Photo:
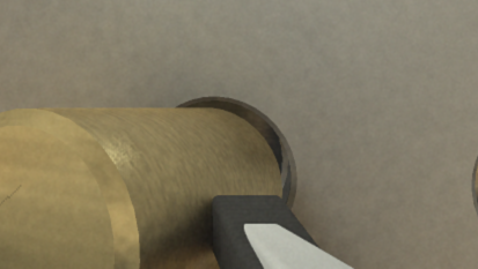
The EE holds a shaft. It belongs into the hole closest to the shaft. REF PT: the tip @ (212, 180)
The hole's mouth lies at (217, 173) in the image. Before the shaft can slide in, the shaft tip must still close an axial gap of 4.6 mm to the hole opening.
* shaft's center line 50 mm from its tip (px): (104, 213)
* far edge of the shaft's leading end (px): (213, 245)
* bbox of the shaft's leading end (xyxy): [156, 117, 273, 246]
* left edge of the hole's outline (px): (146, 173)
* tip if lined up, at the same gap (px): (218, 179)
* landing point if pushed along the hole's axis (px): (212, 174)
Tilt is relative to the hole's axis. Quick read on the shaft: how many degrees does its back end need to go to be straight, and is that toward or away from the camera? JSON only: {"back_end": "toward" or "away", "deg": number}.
{"back_end": "away", "deg": 10}
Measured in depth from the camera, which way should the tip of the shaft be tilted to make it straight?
Toward the camera
